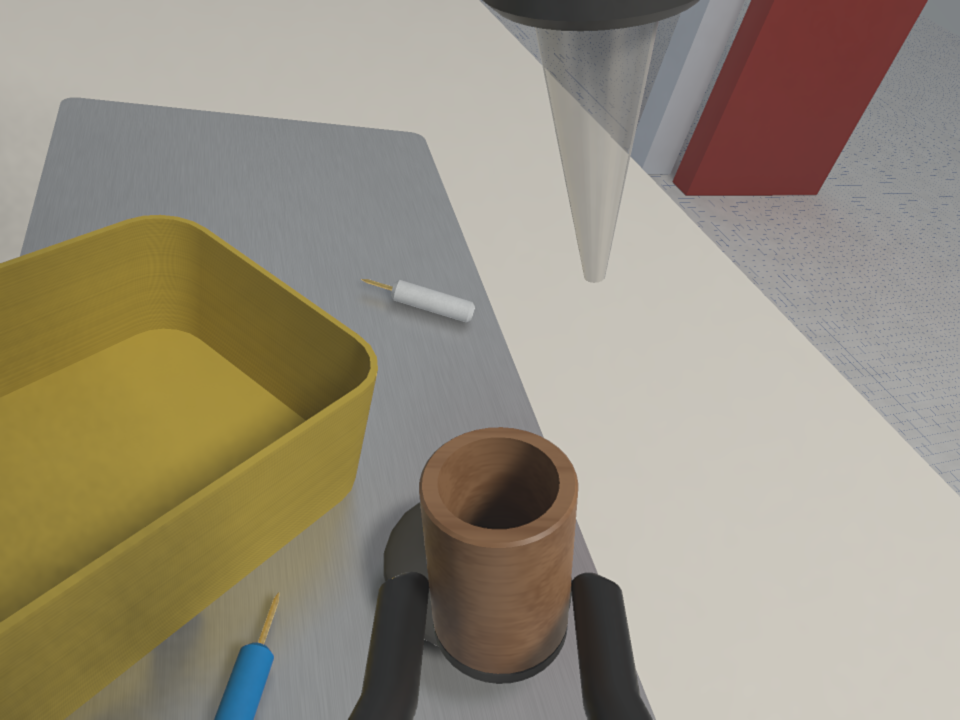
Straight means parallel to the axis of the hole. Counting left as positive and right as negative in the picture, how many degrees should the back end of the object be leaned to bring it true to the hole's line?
-4°
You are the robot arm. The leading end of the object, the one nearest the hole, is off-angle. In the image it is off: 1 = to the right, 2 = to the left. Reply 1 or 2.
1
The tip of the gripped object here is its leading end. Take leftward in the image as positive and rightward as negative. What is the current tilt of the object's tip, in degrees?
-4°
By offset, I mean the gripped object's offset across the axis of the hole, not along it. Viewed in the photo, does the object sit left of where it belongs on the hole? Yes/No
No
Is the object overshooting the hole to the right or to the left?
right
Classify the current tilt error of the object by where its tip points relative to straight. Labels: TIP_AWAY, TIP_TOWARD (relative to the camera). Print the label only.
TIP_AWAY
